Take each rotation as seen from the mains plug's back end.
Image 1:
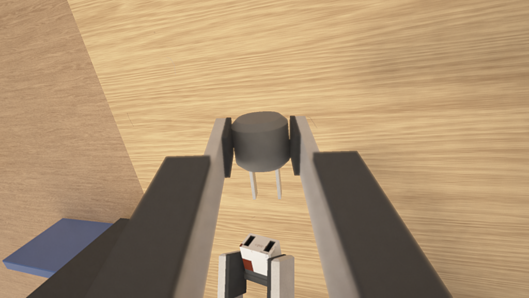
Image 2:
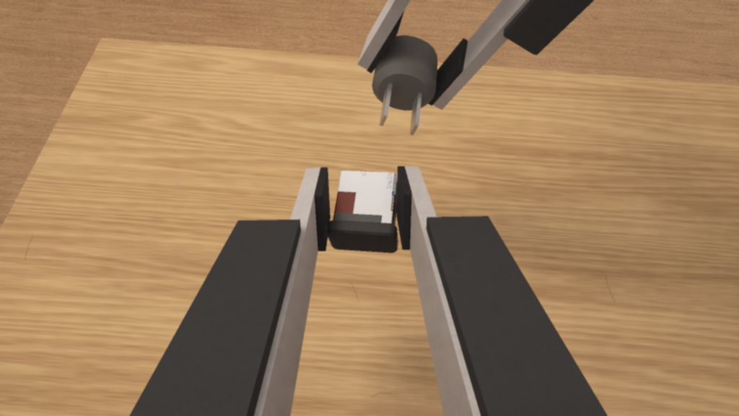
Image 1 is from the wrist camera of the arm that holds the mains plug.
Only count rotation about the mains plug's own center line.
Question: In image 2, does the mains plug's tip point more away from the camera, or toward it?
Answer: toward
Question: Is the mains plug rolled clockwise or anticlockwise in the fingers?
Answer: clockwise
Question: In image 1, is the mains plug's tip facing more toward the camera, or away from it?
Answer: away
